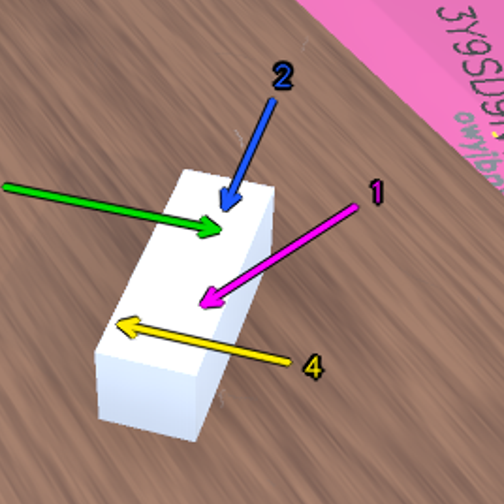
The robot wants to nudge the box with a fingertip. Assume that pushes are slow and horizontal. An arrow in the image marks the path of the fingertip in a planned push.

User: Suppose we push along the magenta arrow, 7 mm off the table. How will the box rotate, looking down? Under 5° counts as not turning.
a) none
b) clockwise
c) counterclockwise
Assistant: c
